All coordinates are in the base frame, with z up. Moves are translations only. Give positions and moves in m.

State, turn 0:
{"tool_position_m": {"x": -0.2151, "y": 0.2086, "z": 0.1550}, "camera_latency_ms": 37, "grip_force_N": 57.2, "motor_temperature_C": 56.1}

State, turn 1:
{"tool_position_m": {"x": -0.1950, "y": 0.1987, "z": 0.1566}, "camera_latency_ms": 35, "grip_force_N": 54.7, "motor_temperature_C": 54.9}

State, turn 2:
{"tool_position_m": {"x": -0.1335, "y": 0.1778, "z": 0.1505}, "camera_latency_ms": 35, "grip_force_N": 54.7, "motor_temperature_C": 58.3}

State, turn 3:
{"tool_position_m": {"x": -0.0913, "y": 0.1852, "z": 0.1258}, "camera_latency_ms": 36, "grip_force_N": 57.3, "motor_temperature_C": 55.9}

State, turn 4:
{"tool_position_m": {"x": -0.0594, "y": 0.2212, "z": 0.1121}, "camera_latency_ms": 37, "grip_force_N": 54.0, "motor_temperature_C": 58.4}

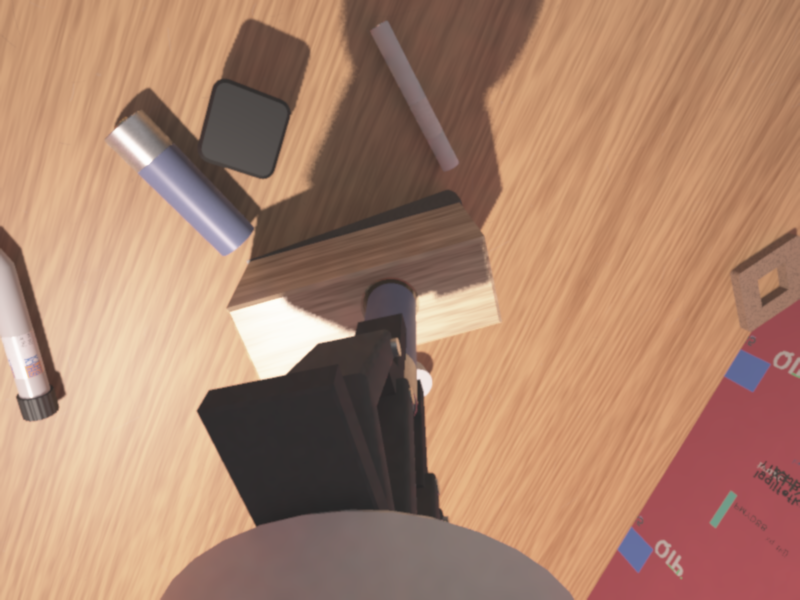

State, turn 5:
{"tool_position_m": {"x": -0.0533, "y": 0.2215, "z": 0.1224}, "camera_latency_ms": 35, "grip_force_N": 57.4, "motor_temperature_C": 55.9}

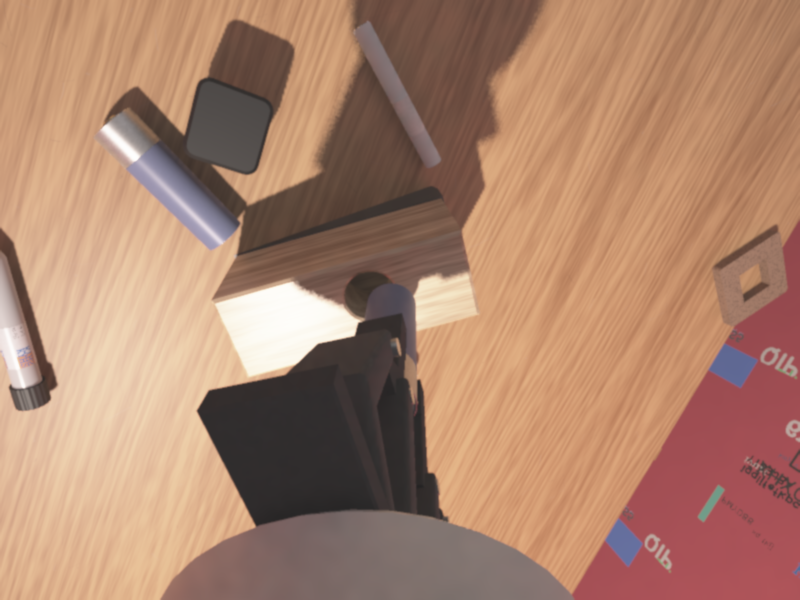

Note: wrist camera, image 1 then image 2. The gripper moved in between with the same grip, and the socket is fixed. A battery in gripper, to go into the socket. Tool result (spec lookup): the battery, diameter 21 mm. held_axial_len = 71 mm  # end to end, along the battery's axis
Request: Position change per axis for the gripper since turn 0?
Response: {"x": 0.1618, "y": 0.0129, "z": -0.0326}
